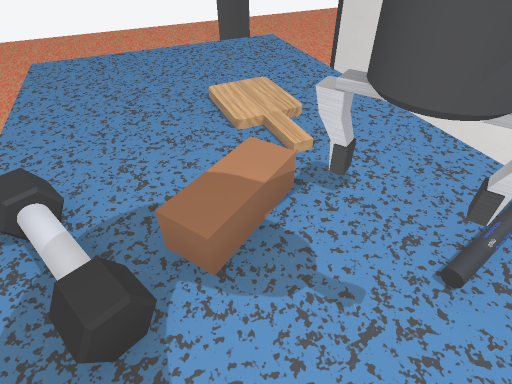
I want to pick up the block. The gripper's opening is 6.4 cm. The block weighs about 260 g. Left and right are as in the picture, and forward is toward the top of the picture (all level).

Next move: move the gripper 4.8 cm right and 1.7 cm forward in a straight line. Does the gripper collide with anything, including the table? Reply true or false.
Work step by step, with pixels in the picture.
Path of the gripper's tip: (402, 189) to (473, 170)
Height above the table: 9.4 cm to 9.4 cm
Nothing is in the way.
Answer: false
